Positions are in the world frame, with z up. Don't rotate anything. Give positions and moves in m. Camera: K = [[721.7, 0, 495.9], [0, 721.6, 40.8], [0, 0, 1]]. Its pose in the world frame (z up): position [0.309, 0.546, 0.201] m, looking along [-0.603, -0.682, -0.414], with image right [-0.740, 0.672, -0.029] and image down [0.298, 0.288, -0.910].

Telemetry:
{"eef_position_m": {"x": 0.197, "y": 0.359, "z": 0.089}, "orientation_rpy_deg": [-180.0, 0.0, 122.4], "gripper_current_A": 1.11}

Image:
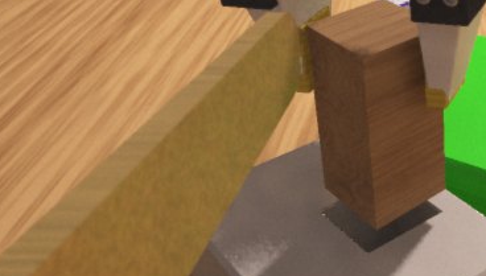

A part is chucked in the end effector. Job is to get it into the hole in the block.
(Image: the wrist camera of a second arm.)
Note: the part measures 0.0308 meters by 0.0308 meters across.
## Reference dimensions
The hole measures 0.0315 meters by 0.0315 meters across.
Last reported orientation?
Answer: [-180.0, 0.0, 122.4]
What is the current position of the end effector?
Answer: {"x": 0.197, "y": 0.359, "z": 0.089}
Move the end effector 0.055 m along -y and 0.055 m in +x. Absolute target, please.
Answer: {"x": 0.252, "y": 0.304, "z": 0.089}
